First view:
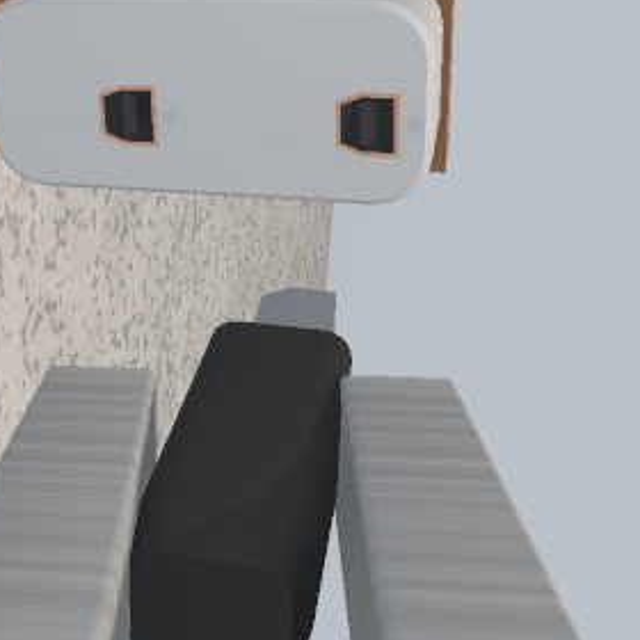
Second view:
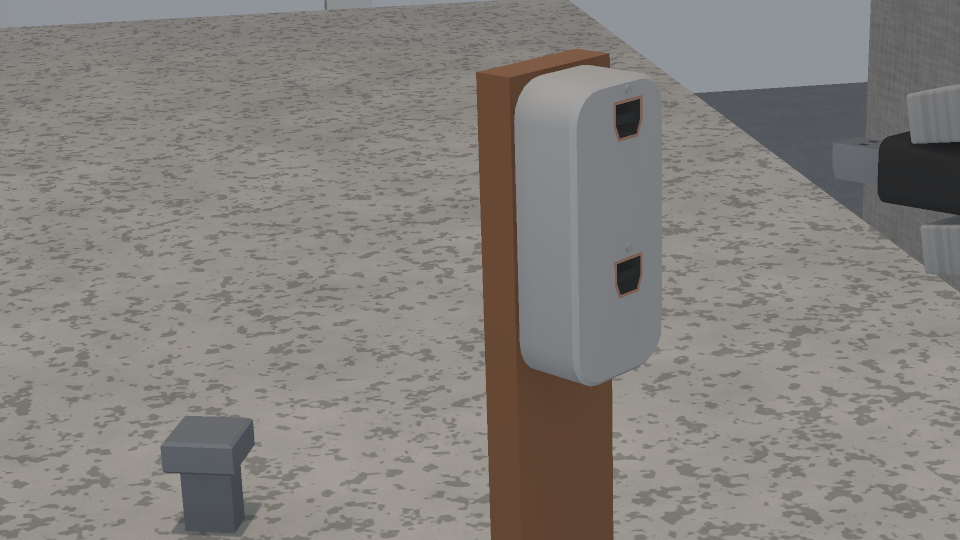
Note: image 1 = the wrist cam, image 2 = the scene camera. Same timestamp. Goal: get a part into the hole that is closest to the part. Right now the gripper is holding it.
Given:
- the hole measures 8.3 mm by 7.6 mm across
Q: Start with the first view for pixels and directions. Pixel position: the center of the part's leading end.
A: (298, 322)
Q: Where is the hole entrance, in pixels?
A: (367, 125)
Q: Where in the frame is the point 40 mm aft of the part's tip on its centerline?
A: (217, 596)
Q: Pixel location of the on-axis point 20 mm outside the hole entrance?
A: (348, 180)
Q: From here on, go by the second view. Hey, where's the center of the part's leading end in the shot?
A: (843, 157)
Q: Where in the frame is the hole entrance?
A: (628, 119)
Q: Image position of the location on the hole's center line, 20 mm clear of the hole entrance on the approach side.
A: (702, 131)
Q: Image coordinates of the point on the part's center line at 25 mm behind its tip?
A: (955, 174)
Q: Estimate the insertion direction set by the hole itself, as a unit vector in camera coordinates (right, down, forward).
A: [-0.72, -0.19, 0.67]
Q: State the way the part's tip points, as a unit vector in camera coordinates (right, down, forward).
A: [-0.69, -0.17, 0.71]
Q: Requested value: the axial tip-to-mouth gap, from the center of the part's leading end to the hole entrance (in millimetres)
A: 53.5 mm
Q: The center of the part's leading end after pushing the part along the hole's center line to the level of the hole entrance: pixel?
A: (631, 121)
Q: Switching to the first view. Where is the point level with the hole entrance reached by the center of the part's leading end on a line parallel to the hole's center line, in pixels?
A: (362, 131)
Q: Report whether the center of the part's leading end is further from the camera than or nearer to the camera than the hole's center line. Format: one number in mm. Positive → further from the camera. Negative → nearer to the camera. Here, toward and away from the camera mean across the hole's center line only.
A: 1.2
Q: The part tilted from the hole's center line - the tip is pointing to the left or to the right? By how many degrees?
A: left, 1.0°
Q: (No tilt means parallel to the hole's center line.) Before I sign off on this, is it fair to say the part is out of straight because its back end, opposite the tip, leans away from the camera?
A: No
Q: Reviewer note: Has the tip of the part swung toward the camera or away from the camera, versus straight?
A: The tip has swung 2.8° away from the camera.
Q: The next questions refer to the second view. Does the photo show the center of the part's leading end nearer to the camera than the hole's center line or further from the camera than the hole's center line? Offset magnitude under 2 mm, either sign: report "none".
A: none
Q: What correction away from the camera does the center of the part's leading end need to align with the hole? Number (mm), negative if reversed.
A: -1.2
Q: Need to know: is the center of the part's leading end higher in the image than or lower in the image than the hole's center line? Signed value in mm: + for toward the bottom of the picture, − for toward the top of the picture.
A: 0.3
